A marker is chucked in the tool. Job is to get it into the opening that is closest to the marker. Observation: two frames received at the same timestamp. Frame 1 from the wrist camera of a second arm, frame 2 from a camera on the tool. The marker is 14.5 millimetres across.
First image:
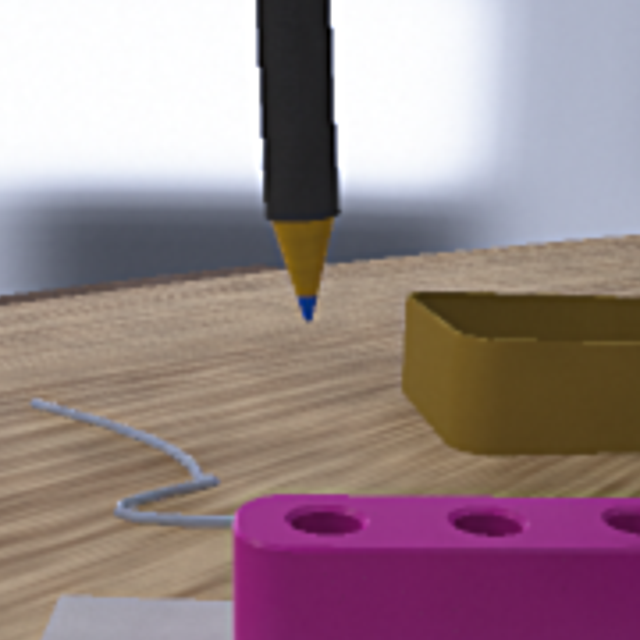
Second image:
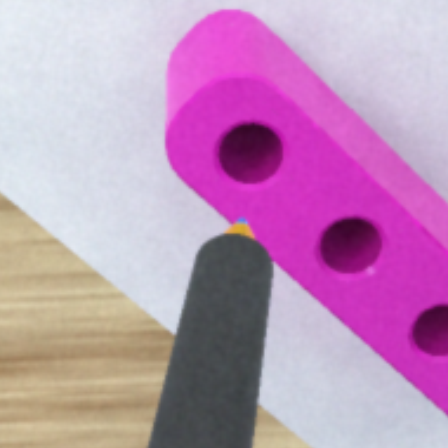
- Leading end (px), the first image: x=308, y=320
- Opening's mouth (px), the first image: x=327, y=519
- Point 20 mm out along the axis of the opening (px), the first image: x=330, y=426
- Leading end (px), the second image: x=242, y=221
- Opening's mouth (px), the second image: x=251, y=156
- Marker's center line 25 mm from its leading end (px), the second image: x=231, y=279
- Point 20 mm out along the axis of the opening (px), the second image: x=256, y=191
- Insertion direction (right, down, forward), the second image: [-0.01, -0.50, 0.87]
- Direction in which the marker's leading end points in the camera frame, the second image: [0.12, -0.49, 0.86]
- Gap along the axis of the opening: 41.7 mm
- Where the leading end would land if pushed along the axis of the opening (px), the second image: x=233, y=143
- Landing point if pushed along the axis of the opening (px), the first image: x=302, y=519
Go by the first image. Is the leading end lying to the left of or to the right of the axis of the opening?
Left
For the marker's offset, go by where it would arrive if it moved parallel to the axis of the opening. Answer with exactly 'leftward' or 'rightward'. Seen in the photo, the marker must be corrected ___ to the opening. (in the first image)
rightward
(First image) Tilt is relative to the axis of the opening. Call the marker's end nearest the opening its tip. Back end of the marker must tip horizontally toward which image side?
Right
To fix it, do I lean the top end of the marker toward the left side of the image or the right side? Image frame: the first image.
Right side
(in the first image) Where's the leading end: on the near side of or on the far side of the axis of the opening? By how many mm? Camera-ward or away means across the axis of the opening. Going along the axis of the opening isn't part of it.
Near side, 0.8 mm
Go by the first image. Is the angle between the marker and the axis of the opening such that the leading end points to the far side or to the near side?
Far side
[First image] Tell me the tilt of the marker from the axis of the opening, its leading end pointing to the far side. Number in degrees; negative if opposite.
+5
